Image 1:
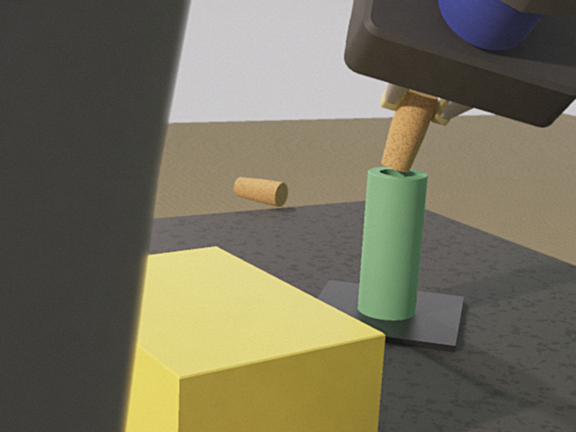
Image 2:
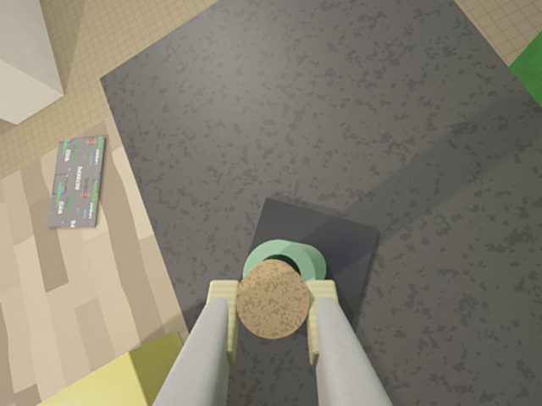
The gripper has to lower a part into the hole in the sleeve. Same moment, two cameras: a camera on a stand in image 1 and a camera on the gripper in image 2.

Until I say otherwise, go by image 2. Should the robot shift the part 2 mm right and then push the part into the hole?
No. Swing the part's tail end 14° left and 3° up in the image, pivoting on its tip. Then make that move, and push it straight in.
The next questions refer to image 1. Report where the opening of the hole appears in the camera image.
(398, 172)
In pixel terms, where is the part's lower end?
(395, 166)
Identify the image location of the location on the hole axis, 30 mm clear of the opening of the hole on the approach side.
(402, 119)
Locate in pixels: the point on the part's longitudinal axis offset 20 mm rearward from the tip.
(407, 133)
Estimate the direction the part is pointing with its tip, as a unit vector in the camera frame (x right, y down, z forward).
[-0.29, 0.92, 0.27]
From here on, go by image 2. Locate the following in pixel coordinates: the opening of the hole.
(278, 277)
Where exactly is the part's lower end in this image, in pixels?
(272, 278)
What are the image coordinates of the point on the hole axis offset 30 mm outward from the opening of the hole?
(259, 285)
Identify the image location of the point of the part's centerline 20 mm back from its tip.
(272, 286)
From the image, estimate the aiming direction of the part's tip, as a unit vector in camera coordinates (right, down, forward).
[0.00, 0.11, 0.99]
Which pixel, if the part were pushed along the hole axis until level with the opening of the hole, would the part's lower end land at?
(274, 277)
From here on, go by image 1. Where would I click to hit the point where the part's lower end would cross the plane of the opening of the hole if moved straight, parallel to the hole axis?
(394, 172)
